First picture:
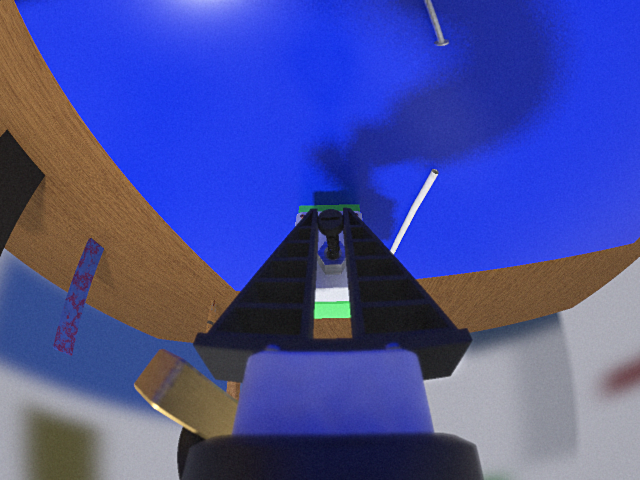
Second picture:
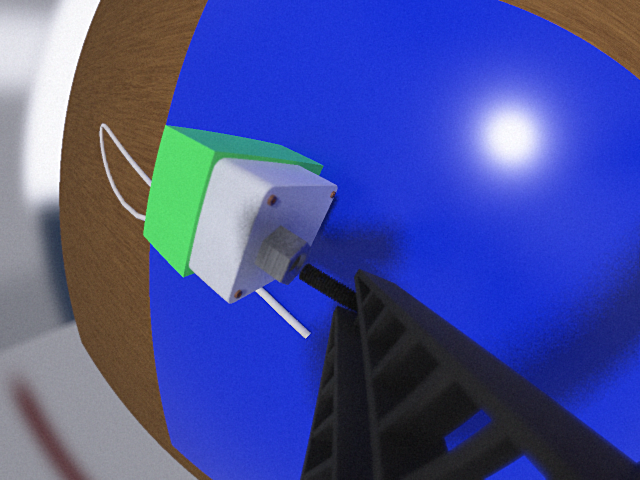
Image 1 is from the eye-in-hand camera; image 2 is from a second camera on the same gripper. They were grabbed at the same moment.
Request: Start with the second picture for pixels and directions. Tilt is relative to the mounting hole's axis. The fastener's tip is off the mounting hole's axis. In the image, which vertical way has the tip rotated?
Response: Down
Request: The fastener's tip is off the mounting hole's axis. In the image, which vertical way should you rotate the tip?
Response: Up
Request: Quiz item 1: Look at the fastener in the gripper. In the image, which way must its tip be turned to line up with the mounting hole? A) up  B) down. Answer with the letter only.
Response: A
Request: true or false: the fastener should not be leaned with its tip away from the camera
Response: true
